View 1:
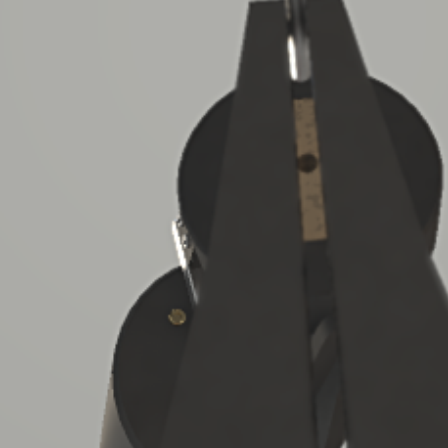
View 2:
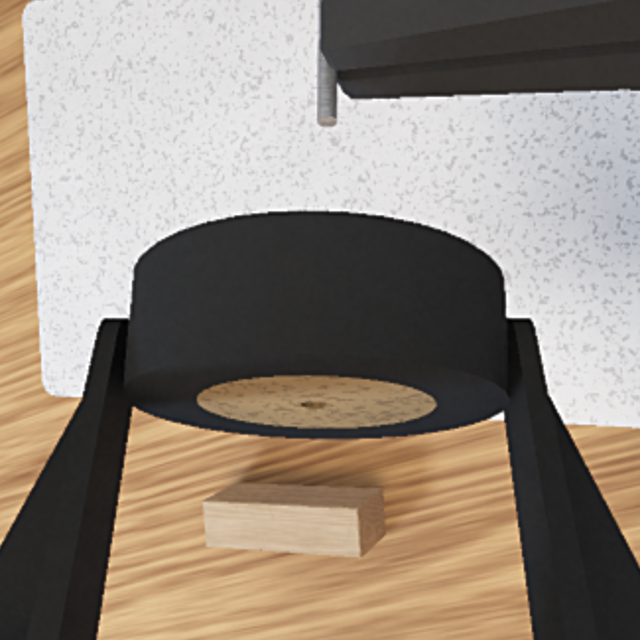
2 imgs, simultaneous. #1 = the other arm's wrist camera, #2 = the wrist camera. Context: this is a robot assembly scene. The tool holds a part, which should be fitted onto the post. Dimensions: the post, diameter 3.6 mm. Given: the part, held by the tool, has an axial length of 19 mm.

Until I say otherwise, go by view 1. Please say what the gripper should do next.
Shift the part 1.2 mm towards the camera. Then slide it straight on.
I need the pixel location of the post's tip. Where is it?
(301, 74)
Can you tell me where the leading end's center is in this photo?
(307, 163)
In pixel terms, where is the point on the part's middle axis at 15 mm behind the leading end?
(312, 198)
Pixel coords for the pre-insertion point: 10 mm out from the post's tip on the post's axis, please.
(304, 108)
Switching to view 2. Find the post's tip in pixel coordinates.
(327, 122)
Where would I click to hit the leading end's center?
(319, 285)
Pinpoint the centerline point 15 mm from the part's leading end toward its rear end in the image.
(317, 377)
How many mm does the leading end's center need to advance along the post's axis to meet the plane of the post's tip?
30.0 mm
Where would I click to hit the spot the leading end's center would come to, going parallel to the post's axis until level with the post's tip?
(320, 121)
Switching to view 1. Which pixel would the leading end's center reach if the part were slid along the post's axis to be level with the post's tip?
(298, 69)
